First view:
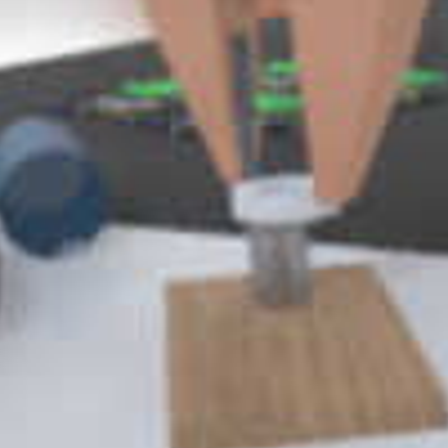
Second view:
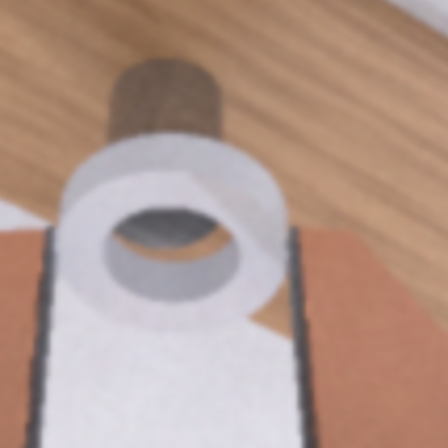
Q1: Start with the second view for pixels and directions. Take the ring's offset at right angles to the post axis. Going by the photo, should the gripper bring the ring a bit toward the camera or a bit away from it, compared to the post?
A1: A bit away from the camera, 2.0 mm.
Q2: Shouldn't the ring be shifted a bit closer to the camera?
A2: No
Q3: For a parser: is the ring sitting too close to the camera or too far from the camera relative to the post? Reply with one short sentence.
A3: It is too close to the camera.
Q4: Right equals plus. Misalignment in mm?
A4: 1.1 mm
